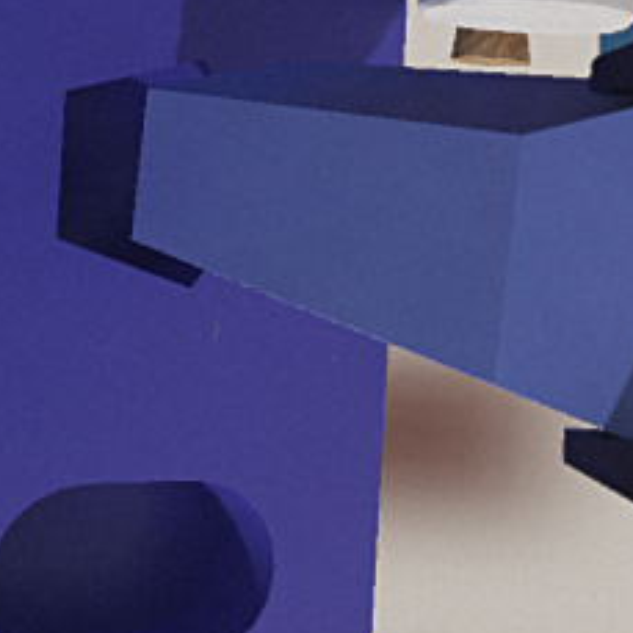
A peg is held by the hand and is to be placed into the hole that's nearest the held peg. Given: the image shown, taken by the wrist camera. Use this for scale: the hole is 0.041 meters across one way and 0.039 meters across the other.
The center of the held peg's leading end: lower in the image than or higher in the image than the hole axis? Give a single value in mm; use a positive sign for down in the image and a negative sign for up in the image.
1

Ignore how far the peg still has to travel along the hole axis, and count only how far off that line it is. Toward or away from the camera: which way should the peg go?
Toward the camera

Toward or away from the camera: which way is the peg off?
Away from the camera

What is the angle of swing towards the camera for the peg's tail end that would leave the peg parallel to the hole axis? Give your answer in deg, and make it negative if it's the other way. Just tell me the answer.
0

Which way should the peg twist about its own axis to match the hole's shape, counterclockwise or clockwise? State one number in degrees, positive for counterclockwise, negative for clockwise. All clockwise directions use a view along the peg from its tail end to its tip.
1

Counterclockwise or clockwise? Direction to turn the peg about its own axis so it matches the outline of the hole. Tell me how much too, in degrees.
counterclockwise, 1 degree

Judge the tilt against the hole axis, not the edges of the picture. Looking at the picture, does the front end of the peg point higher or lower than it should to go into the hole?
higher

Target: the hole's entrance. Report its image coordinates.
(160, 171)

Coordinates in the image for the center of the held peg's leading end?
(239, 173)

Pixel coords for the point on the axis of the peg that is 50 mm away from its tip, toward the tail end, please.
(360, 201)

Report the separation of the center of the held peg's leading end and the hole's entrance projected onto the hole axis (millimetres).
24 mm

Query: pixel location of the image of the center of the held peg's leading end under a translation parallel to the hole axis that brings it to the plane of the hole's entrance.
(194, 174)
